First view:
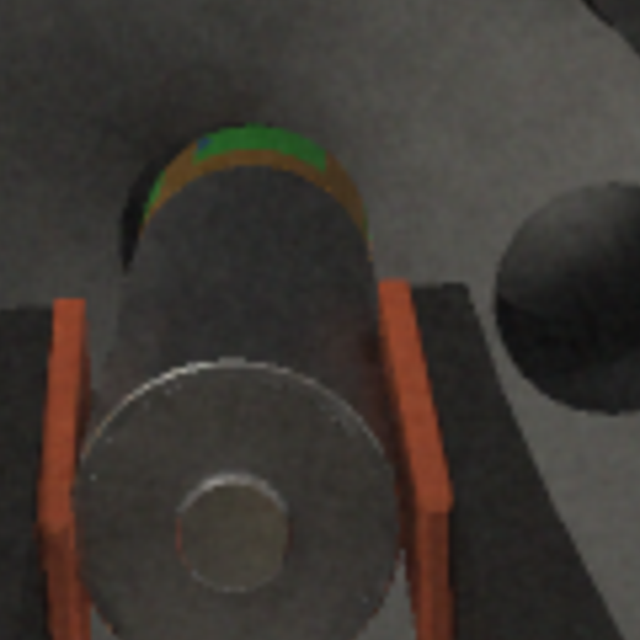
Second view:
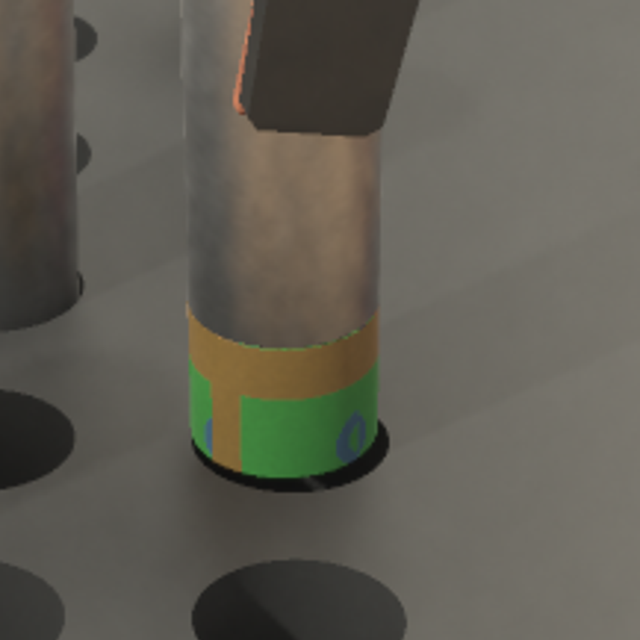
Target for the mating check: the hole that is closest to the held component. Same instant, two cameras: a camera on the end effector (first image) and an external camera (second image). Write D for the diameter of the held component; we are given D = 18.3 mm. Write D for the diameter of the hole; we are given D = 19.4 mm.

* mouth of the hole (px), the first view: x=238, y=239
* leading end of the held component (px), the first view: x=255, y=236
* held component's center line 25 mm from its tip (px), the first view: x=249, y=322
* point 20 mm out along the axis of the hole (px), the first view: x=242, y=314
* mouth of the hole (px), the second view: x=290, y=439
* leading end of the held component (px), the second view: x=284, y=428
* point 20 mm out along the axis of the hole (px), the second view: x=294, y=259
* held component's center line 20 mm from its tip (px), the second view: x=283, y=252
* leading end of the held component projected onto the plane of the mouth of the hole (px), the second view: x=284, y=432
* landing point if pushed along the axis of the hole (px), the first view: x=255, y=234
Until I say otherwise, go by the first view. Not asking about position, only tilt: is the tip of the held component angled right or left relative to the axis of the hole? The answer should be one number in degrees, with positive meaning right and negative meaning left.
2.0
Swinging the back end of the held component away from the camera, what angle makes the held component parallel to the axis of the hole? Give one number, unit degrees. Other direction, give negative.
1.8
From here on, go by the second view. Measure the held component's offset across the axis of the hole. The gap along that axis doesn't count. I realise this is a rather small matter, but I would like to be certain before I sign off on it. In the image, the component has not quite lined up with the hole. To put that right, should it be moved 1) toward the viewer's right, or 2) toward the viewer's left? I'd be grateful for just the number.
1
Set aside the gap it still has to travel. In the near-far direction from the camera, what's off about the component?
It's too far from the camera.
